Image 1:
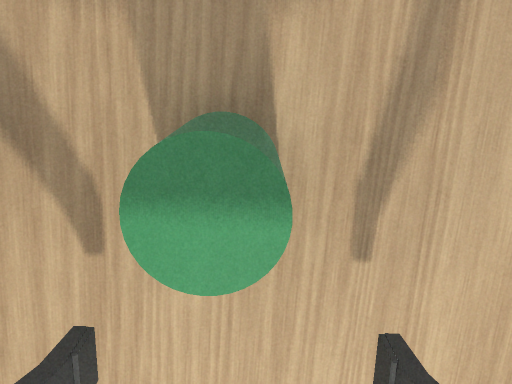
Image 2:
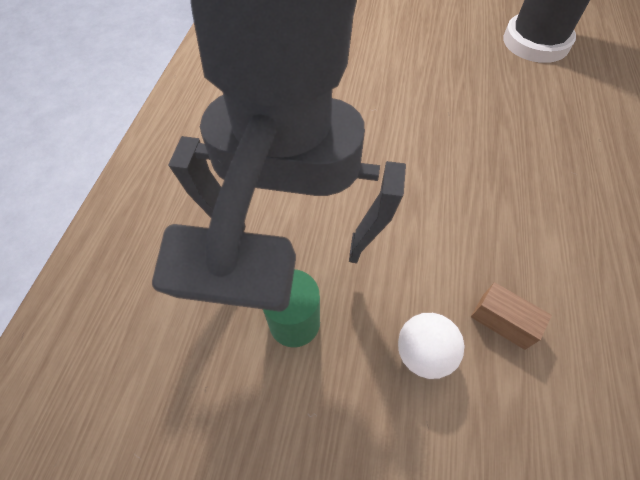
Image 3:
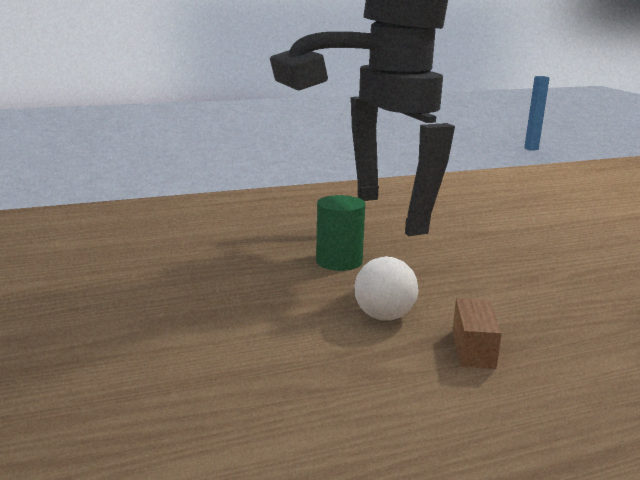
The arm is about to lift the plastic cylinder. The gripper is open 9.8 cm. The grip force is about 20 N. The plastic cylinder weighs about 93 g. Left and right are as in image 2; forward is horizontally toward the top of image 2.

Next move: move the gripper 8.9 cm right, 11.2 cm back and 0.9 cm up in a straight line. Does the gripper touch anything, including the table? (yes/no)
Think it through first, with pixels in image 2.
Path of the gripper's tip: (295, 243) to (411, 368)
Height above the table: 3.9 cm to 4.8 cm
After 5.2 cm, a finger hits the plastic cylinder at (270, 278).
Answer: yes
